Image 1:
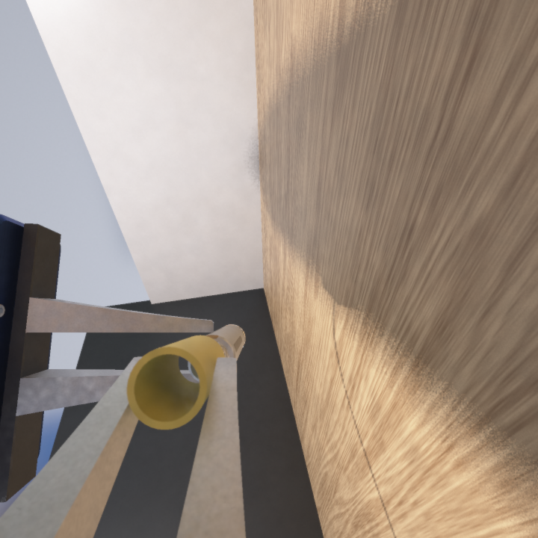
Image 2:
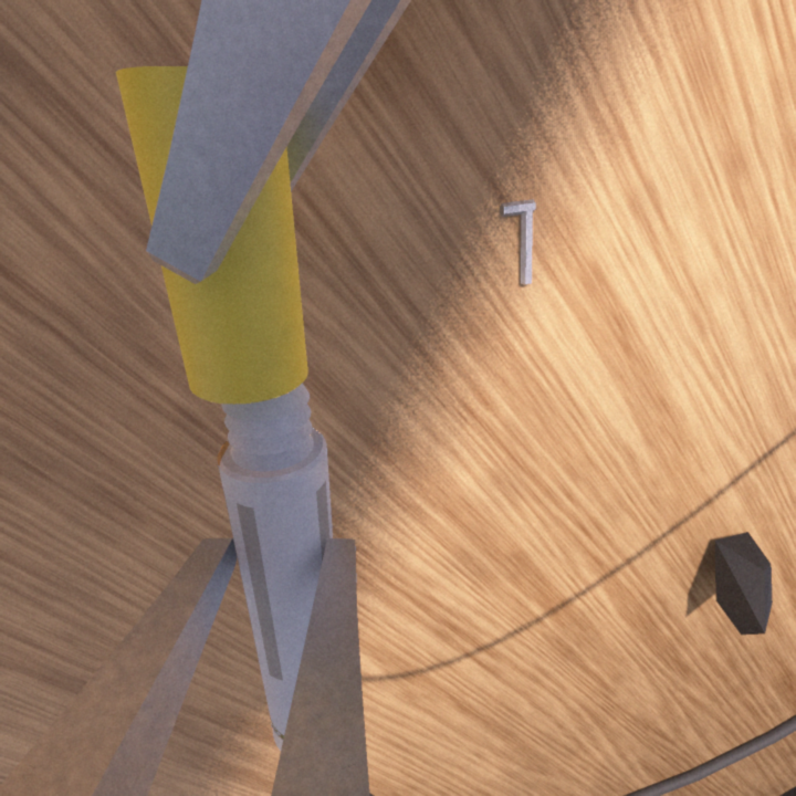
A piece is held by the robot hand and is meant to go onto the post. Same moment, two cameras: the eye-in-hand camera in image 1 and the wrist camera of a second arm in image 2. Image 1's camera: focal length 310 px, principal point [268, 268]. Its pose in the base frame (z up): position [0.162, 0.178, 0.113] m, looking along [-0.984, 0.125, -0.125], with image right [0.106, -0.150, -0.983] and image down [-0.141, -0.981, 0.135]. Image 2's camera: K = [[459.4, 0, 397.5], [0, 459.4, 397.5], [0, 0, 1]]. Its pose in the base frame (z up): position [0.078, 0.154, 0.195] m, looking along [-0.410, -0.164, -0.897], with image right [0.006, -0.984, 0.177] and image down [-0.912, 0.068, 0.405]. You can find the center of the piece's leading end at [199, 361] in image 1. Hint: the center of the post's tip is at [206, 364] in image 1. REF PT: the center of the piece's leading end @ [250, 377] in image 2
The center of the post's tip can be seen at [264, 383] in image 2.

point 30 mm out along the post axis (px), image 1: [185, 385]
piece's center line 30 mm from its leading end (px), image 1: [176, 380]
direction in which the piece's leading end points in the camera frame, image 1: [-0.03, 0.14, 0.99]
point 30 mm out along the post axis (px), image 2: [236, 171]
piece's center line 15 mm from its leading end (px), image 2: [234, 278]
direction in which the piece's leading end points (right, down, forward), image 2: [-0.01, 0.88, 0.47]
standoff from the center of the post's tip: 1.9 mm
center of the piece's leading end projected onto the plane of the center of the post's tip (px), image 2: [252, 388]
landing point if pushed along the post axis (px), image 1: [200, 360]
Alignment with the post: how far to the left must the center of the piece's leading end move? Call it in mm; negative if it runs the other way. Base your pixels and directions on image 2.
-1.9
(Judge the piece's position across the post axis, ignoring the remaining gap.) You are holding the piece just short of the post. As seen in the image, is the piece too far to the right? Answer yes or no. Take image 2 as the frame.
No
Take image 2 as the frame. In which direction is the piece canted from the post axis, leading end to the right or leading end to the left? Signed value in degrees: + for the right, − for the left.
+1
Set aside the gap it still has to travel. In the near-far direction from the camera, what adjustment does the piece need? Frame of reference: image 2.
Move it farther from the camera.
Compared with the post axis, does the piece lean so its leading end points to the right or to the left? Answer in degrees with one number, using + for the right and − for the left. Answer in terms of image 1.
0
